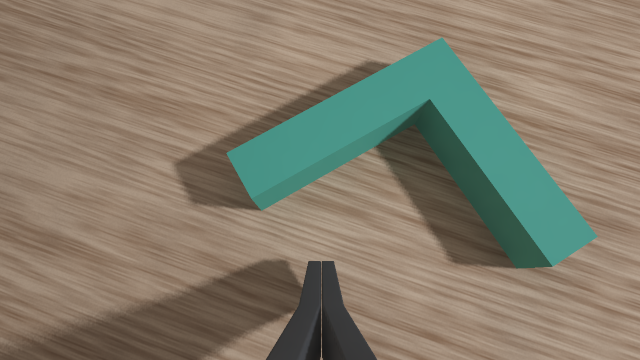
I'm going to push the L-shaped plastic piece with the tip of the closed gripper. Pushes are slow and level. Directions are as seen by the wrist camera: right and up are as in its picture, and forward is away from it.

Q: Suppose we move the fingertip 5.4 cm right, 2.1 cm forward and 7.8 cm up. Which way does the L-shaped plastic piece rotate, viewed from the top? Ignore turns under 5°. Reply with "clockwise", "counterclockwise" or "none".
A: none

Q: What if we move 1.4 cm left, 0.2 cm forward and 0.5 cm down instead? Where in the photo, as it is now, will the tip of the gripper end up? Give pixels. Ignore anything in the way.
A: [286, 295]
